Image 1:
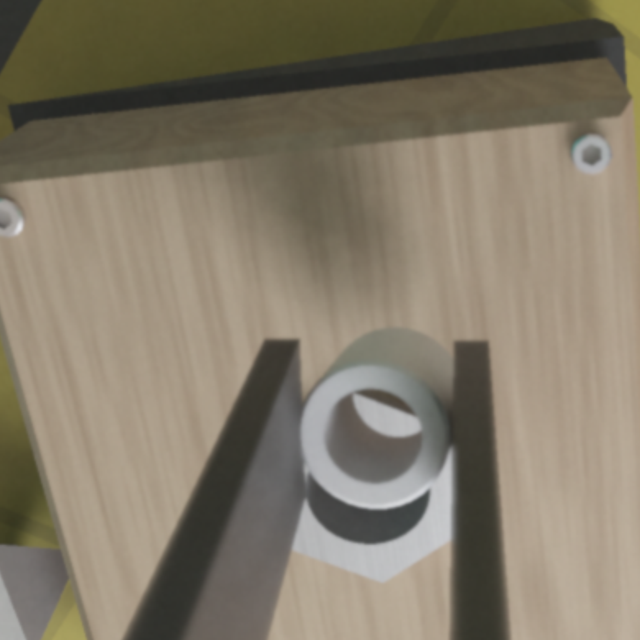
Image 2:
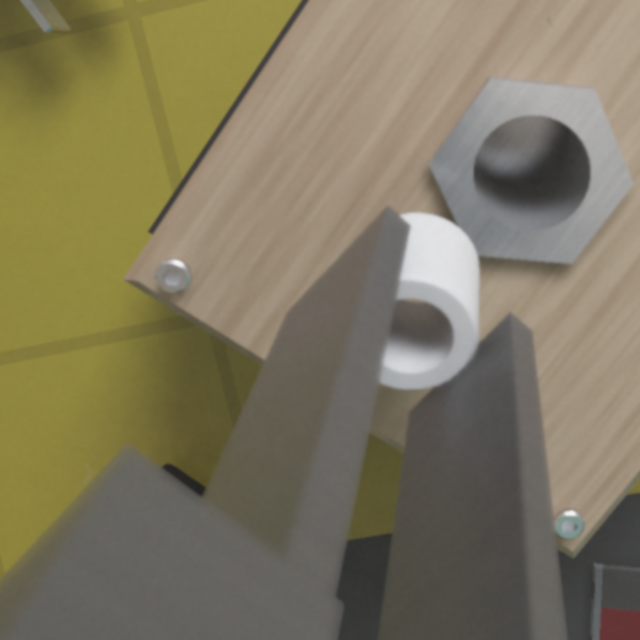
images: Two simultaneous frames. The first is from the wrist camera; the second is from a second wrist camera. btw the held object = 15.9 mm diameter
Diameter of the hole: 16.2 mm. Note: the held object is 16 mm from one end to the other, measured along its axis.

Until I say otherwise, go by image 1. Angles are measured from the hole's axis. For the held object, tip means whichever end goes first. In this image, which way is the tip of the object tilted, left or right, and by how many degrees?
Right, 7 degrees
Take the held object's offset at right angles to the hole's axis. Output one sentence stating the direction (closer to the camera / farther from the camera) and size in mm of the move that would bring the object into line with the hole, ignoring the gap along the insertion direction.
Move it 18.7 mm farther from the camera.
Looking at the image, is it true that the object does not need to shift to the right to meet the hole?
Yes
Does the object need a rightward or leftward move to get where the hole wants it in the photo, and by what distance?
Leftward, 1.9 mm
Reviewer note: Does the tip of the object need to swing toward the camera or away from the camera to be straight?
The tip needs to swing 9° toward the camera.
